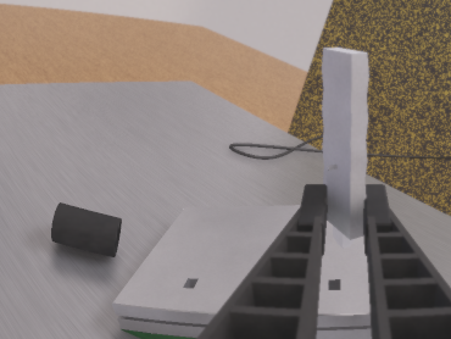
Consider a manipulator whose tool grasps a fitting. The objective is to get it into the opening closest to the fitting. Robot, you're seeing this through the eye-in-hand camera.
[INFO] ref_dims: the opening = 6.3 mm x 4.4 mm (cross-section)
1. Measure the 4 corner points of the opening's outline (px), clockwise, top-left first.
[328, 279], [340, 279], [340, 289], [327, 290]
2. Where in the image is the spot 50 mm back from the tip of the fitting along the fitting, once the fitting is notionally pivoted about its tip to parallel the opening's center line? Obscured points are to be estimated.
[333, 85]
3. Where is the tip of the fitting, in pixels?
[343, 244]
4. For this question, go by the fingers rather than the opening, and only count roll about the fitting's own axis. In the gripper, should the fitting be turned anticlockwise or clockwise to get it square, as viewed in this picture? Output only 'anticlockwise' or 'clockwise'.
clockwise
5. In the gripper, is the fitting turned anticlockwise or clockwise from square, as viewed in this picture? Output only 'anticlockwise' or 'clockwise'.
anticlockwise
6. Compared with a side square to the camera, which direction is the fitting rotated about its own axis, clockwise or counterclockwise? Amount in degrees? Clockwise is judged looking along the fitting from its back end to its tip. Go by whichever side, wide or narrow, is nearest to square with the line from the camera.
Can't tell exactly from this view: probably between 18 degrees counterclockwise and 46 degrees counterclockwise. A closer look or another angle would help.
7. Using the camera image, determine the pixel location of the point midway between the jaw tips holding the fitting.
[344, 199]
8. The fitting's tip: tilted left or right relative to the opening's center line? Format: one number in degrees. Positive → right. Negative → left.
-3
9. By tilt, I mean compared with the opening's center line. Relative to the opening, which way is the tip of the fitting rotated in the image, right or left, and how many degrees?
Left, 3 degrees
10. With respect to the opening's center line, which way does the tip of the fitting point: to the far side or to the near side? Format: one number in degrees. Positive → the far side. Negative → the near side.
1
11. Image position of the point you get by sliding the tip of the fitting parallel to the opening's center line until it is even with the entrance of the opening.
[346, 295]
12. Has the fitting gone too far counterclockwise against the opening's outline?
Yes
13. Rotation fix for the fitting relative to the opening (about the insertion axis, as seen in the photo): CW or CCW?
CW
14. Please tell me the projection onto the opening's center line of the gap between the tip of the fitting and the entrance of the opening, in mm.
20.2 mm
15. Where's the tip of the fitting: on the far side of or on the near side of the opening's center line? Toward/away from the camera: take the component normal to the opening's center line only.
near side
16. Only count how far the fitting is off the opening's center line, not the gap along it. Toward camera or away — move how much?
6.6 mm away from the camera.
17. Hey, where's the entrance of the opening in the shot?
[334, 284]
